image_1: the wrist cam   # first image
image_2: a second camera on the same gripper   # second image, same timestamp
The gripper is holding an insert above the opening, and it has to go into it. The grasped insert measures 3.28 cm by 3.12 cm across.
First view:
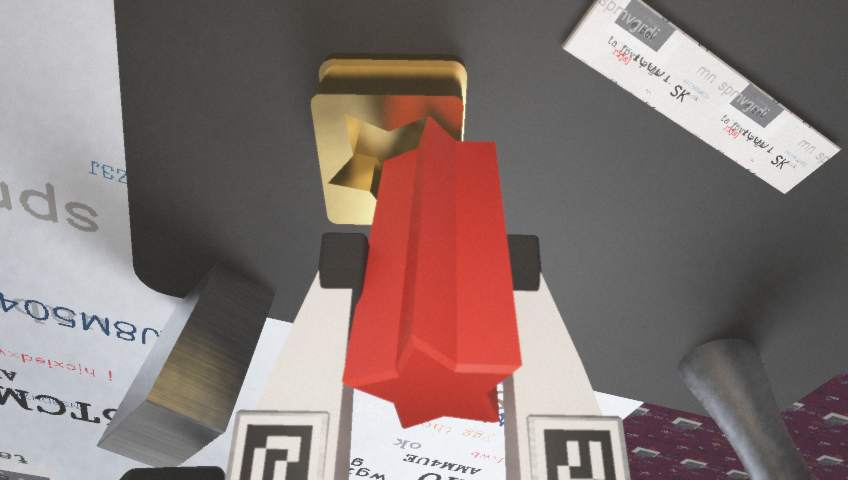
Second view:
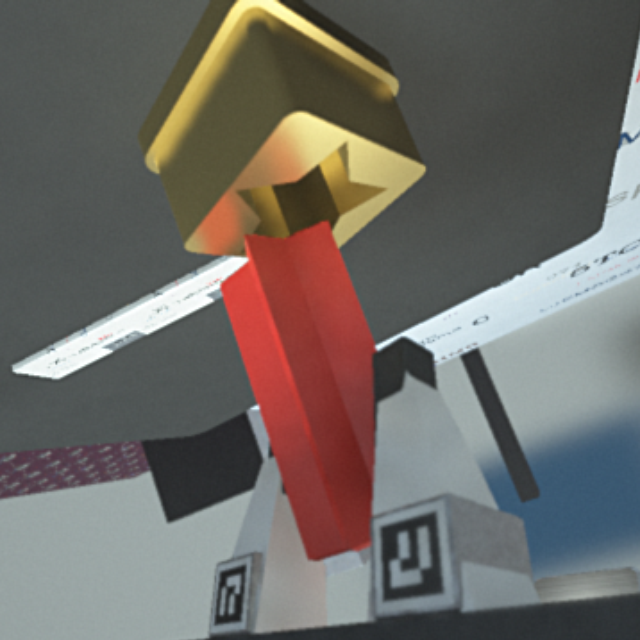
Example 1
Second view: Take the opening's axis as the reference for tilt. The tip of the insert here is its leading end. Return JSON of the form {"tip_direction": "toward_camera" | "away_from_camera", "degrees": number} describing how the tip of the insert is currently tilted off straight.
{"tip_direction": "away_from_camera", "degrees": 4}

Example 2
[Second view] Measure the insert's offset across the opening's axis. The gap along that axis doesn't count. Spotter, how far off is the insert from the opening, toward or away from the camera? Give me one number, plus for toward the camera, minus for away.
-12.0 mm

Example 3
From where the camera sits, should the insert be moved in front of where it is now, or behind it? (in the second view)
in front

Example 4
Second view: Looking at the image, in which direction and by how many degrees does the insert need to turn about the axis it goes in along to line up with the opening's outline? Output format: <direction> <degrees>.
counterclockwise 22

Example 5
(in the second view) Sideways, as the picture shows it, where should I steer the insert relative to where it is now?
Further right

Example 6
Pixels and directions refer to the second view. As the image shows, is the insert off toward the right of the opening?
No

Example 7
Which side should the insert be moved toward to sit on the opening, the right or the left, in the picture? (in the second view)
right
